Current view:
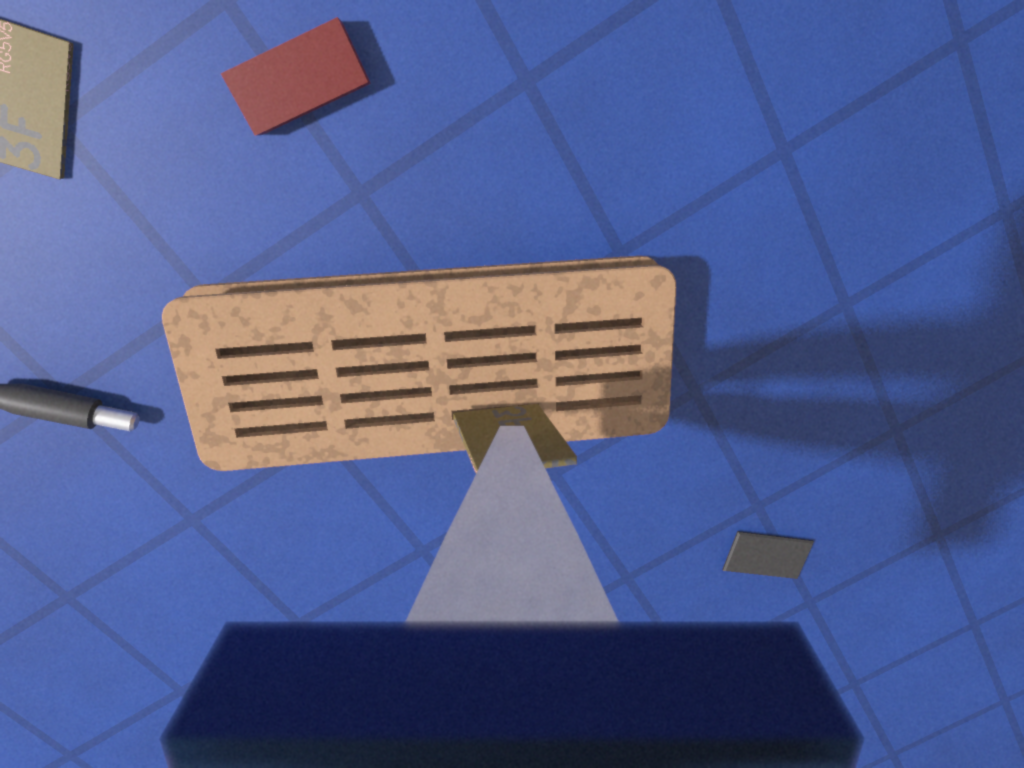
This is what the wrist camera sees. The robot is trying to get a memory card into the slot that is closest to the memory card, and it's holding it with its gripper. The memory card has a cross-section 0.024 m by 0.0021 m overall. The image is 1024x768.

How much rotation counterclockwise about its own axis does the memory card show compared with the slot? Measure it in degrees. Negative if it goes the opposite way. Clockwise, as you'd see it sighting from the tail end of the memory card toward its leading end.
-3

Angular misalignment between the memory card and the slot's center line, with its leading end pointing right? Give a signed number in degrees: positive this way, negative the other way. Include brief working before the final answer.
Leading end at [496, 411]
10 mm back along its center line: [505, 426]
If it were straight, that would be at [498, 427]
The difference has a component of 6.2 px right
At about 3.81 px/mm, that's 6.2 / 3.81 = 1.6 mm
Its tail end leans asin(1.6 / 10) = 9° that way, so its leading end points left
Final answer: -9

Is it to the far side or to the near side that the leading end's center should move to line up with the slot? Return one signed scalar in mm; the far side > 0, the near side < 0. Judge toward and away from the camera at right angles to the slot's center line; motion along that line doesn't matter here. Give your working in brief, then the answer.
Leading end at [496, 411], slot at [495, 411]
Gap along the axis ≈ 3.0 mm
Pushed straight in, it lands at [495, 406]
Its miss has a component of 4.8 px to the near side
Scale that way ≈ 3.22 px/mm
Offset = 4.8 / 3.22 = 1.5 mm
Final answer: 1.5

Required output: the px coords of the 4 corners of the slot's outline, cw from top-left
[451, 410], [539, 403], [539, 412], [452, 420]

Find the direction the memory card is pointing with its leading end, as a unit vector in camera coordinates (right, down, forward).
[-0.26, -0.36, 0.90]
